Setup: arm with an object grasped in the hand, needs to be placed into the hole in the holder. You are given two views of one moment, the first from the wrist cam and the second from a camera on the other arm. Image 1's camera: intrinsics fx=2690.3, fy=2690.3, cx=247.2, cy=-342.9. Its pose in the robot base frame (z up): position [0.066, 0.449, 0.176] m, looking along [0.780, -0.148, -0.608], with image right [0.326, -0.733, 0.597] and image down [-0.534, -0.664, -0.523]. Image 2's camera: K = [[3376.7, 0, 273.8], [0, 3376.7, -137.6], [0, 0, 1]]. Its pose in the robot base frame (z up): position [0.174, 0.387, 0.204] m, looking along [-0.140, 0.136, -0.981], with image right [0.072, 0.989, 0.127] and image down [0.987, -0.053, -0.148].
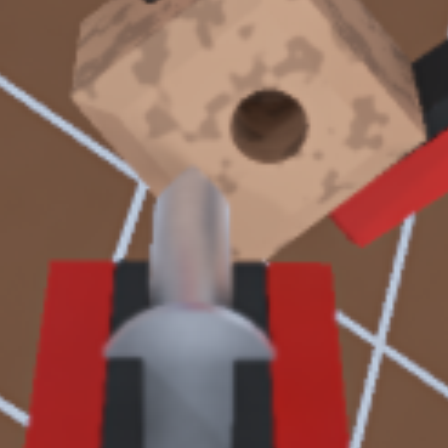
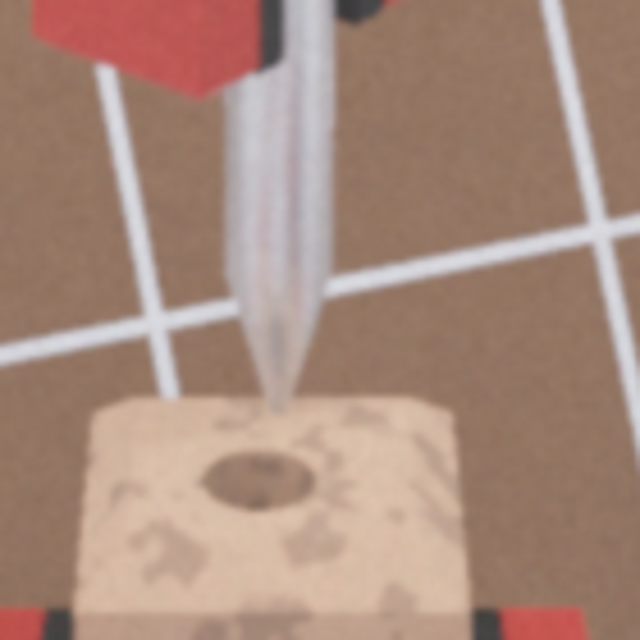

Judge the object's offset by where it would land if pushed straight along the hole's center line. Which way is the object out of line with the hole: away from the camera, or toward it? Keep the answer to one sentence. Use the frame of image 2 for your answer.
It is out of line away from the camera.
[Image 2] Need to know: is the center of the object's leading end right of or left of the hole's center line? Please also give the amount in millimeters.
0.8 mm right
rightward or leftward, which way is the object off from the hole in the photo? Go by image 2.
rightward
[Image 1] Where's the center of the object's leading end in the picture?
(192, 170)
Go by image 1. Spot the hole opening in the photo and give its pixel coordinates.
(269, 126)
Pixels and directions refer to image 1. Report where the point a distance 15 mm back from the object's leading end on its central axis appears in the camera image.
(190, 274)
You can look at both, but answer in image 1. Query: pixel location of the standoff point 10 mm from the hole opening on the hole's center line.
(273, 191)
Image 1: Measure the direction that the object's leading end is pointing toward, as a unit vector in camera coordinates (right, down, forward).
[-0.01, -0.20, 0.98]
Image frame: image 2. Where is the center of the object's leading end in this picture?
(278, 410)
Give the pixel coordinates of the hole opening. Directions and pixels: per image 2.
(259, 480)
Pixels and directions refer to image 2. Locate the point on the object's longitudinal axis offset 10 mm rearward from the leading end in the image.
(278, 204)
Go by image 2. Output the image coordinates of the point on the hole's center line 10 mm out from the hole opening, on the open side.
(259, 268)
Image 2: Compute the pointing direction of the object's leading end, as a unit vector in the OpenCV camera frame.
[0.00, 0.93, 0.36]
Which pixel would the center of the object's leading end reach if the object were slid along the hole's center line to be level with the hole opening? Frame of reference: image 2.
(278, 413)
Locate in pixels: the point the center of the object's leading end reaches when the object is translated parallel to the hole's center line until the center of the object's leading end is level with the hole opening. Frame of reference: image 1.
(192, 169)
